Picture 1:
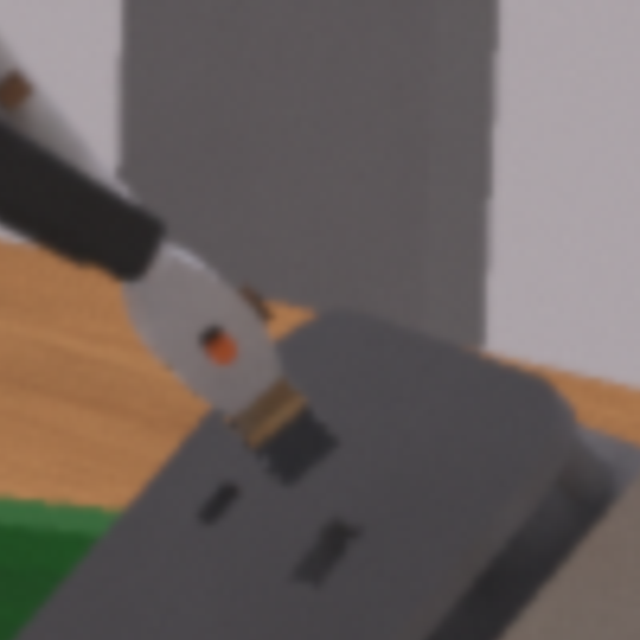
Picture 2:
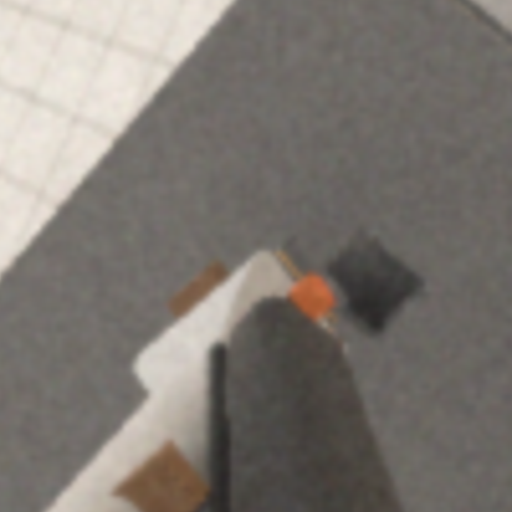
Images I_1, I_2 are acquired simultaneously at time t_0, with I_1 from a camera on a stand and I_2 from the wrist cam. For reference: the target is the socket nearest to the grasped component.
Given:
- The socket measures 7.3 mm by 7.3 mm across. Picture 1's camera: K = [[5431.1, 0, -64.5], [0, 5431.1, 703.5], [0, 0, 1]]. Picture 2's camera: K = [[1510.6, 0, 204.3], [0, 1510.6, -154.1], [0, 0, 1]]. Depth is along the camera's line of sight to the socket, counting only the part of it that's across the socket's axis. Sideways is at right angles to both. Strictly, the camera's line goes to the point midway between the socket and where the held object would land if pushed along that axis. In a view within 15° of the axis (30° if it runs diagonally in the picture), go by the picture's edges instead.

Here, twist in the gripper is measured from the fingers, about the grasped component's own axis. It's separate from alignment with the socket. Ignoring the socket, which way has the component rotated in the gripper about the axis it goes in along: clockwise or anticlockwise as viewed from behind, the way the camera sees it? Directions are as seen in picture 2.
clockwise
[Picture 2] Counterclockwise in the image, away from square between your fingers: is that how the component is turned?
No
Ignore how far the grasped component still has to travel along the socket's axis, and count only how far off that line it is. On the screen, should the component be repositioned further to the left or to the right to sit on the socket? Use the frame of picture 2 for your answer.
It should be repositioned further to the right.
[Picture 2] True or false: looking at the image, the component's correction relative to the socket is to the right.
True
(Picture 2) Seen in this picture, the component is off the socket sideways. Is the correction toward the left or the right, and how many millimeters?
Toward the right, 6 mm
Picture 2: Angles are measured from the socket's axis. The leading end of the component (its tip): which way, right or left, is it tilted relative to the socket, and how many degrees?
Right, 7°
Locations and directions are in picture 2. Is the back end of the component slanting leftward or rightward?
It slants leftward.
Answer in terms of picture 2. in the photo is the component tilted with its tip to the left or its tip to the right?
right
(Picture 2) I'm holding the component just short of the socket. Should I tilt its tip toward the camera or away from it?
Toward the camera.
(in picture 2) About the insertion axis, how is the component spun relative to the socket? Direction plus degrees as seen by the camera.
CW 8°
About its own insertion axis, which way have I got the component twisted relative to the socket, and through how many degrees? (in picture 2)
Clockwise, through 8 degrees.
